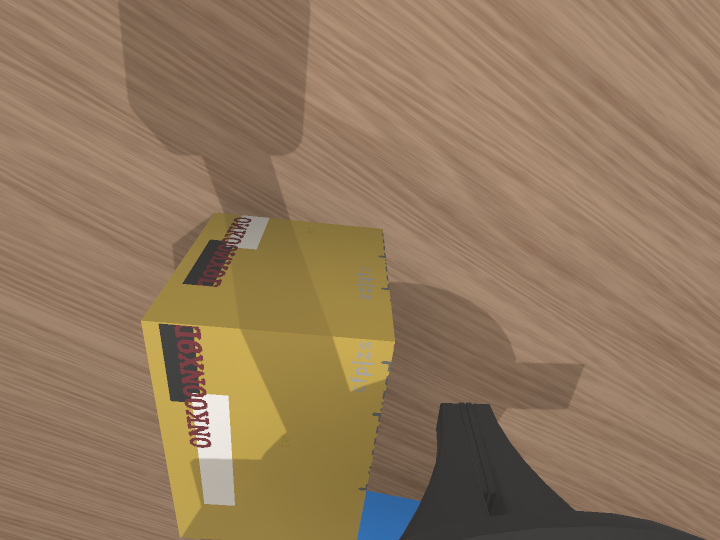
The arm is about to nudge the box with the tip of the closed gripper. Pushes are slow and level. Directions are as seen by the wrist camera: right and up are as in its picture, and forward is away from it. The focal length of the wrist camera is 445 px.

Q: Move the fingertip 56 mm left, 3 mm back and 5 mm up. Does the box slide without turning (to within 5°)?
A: Yes.

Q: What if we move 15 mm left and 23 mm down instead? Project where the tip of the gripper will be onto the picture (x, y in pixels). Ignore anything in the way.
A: [407, 498]

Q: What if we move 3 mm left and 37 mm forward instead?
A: [429, 381]

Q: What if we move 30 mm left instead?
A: [352, 415]
